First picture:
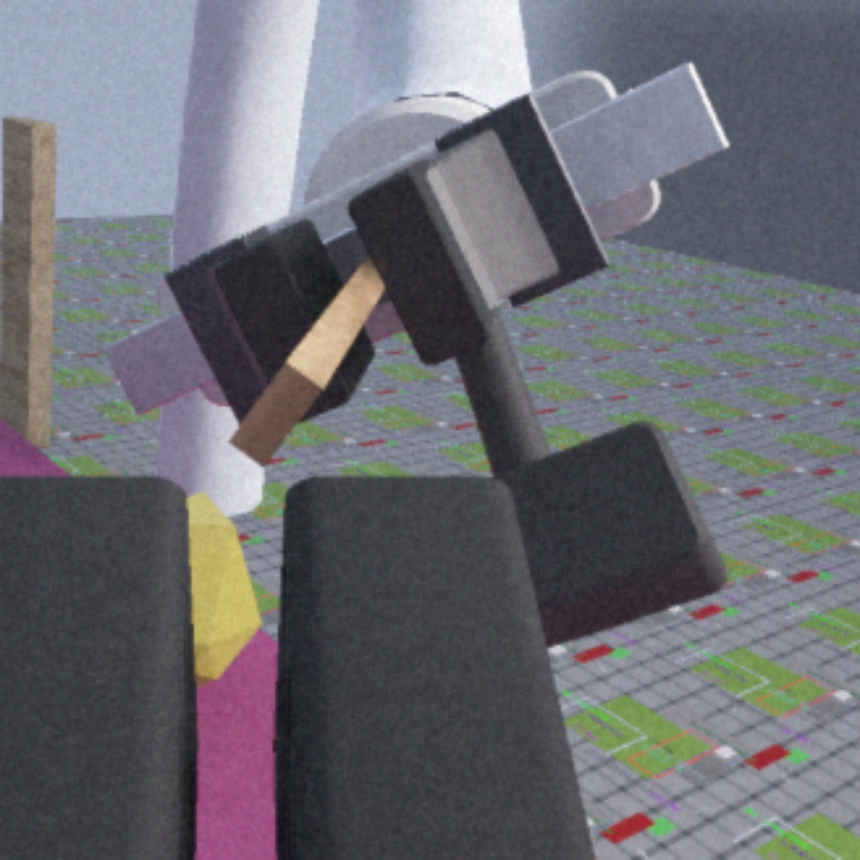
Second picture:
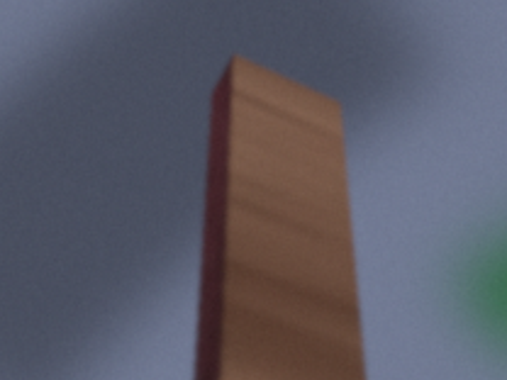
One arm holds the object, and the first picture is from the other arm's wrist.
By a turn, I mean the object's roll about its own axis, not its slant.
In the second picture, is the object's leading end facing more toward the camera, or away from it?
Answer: Away
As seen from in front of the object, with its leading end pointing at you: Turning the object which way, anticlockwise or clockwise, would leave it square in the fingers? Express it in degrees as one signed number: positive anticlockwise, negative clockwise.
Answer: -28
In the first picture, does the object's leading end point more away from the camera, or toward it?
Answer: Toward
